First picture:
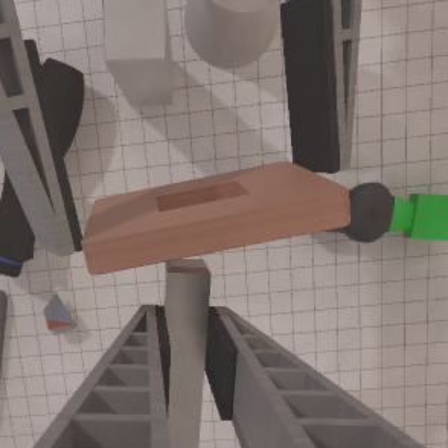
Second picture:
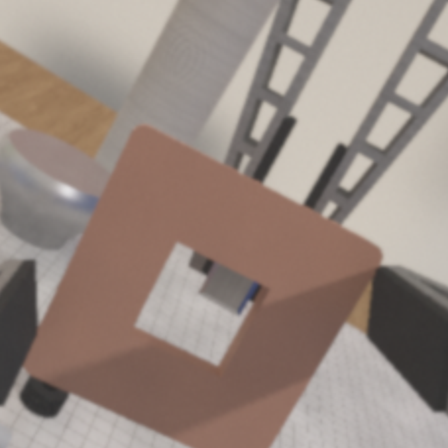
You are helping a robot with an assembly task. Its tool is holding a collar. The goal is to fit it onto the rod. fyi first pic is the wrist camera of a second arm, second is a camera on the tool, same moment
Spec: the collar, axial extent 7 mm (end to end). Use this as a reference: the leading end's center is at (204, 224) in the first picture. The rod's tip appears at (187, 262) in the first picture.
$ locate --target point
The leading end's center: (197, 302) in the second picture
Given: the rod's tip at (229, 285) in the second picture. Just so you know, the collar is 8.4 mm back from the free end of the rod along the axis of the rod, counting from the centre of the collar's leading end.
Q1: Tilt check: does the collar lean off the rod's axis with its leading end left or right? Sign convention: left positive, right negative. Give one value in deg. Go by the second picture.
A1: 11.7
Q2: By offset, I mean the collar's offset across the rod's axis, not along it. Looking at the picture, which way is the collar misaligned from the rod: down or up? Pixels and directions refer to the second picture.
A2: Down
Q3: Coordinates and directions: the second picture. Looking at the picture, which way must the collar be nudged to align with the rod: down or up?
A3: Up
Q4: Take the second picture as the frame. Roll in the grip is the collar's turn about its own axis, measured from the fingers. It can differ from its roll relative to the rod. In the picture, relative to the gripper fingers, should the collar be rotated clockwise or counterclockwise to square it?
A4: It should be rotated counterclockwise.
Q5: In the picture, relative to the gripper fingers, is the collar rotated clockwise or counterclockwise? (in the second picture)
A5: It's rotated clockwise.
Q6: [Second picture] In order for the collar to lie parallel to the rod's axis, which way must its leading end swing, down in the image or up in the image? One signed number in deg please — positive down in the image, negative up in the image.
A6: 4.7
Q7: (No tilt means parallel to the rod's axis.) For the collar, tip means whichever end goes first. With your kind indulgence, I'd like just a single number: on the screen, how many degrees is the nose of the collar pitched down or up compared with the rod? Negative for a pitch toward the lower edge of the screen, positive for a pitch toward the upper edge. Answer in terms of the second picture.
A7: +4.7°
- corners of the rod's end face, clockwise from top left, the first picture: (170, 258), (203, 259), (206, 267), (171, 266)
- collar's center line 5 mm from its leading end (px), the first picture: (201, 203)
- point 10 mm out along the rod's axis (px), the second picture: (224, 293)
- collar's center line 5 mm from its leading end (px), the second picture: (198, 309)
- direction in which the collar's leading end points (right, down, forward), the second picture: [-0.02, -0.31, 0.95]
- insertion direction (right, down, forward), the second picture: [0.19, -0.23, 0.96]
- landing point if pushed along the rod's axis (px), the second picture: (202, 295)
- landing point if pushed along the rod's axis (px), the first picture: (202, 258)
